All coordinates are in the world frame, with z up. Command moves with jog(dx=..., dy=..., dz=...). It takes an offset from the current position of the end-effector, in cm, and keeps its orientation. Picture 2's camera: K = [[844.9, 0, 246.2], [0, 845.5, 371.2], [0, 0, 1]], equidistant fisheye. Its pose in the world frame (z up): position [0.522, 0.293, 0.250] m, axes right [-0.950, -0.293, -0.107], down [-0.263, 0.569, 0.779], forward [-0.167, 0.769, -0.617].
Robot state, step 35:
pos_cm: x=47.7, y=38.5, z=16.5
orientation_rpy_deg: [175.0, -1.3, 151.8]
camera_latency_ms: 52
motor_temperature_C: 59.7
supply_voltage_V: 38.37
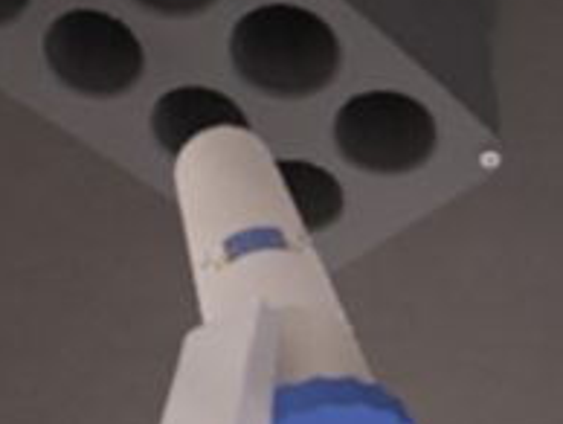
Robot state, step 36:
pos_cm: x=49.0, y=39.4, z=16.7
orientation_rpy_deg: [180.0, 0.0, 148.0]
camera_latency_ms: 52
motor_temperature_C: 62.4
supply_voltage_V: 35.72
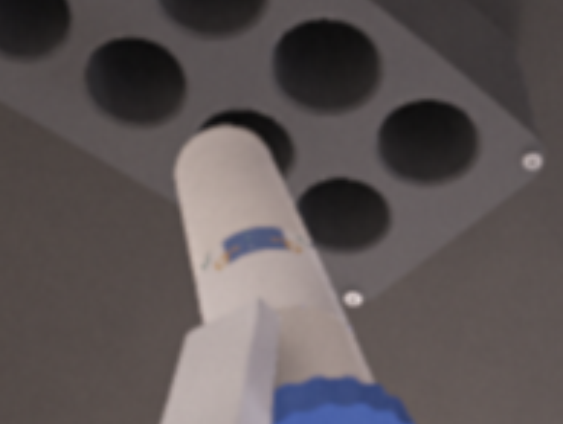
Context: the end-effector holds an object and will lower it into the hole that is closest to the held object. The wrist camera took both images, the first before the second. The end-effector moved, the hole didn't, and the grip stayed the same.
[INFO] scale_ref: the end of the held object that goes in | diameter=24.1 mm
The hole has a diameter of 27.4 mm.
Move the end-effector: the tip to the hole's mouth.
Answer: jog(dx=-0.5, dy=0.8, dz=-2.1)
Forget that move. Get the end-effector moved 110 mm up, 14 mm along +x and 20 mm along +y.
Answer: jog(dx=1.4, dy=2.0, dz=11.0)
